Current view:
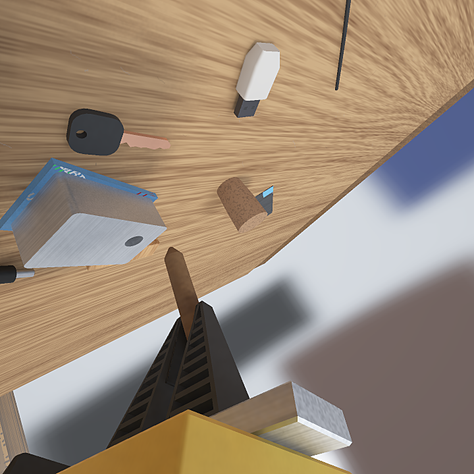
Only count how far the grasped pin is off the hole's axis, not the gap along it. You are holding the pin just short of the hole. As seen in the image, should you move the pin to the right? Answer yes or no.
No

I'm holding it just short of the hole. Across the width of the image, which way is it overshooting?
To the right.

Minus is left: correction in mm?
-15 mm

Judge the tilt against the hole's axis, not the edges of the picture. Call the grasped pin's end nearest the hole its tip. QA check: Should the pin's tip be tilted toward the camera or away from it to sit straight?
The tip should be tilted 10° toward the camera.

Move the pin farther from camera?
Yes

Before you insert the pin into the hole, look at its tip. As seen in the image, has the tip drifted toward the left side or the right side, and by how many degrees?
The right side, 10 degrees

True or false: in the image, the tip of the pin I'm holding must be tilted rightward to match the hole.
False

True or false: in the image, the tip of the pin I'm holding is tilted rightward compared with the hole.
True
